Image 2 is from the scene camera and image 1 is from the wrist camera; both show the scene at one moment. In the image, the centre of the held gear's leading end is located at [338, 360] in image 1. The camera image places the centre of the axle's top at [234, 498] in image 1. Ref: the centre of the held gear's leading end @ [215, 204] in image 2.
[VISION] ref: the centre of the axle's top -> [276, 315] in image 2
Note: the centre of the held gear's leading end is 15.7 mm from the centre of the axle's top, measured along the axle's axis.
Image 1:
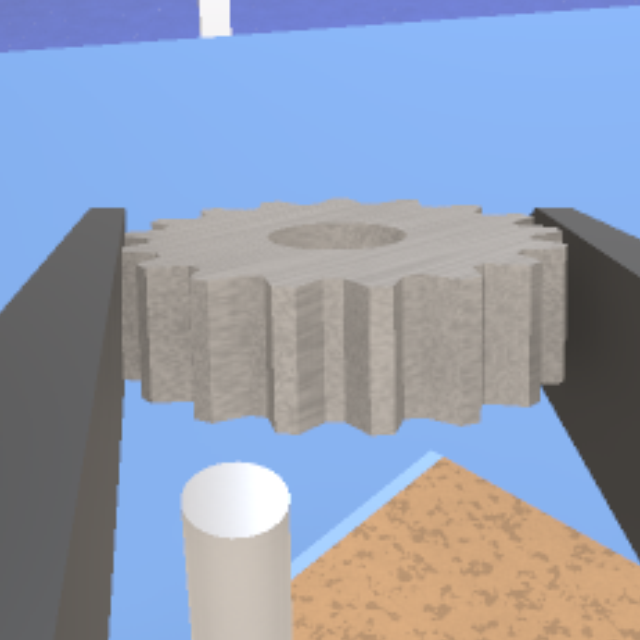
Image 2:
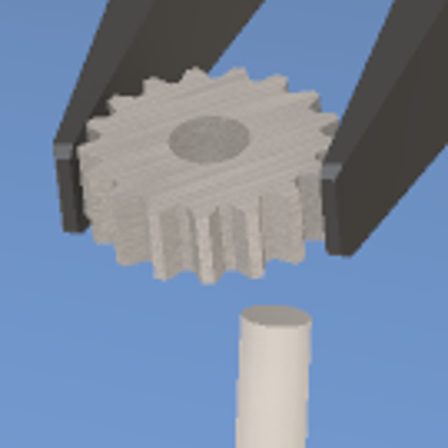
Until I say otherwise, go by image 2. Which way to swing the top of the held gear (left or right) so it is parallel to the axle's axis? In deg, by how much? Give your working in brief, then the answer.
Lower end at [215, 204]
10 mm back along its center line: [210, 148]
If it were straight, that would be at [218, 138]
The difference has a component of 7.7 px left
At about 6.72 px/mm, that's 7.7 / 6.72 = 1.1 mm
Its top leans asin(1.1 / 10) = 6° that way, so its lower end points right
So: 6° right
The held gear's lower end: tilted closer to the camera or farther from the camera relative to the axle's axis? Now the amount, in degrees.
19° farther
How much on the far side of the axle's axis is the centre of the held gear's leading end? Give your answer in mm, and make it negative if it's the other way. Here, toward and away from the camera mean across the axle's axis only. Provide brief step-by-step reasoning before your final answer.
Image 2: lower end at [215, 204], axle at [276, 315]
Image 1: lower end at [338, 360], axle at [234, 498]
Let g be the gap along the axis, d the offset away from image 2's camera, and s the offset to the right in image 2
s ≈ -9.7 mm
In image 2 it looks 15.6 mm out along the axis: 0.95 g + 0.31 d = 15.6
In image 1 it looks 11.8 mm out along the axis: 0.73 g - 0.66 d - 0.19 s = 11.8
Solving: g = 15.7 mm, d = 2.3 mm
So: +2.3
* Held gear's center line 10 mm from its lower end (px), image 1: [336, 251]
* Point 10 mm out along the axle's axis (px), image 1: [230, 418]
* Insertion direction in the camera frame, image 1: [0.07, 0.86, 0.51]
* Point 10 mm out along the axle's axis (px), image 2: [279, 250]
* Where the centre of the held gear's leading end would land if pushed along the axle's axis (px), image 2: [211, 306]
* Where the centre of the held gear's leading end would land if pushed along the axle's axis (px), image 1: [337, 490]
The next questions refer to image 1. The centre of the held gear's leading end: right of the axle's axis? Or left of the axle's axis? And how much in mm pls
9.9 mm right
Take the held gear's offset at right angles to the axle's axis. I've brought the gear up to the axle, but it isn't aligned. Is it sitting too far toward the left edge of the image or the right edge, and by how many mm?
The right edge, 9.9 mm
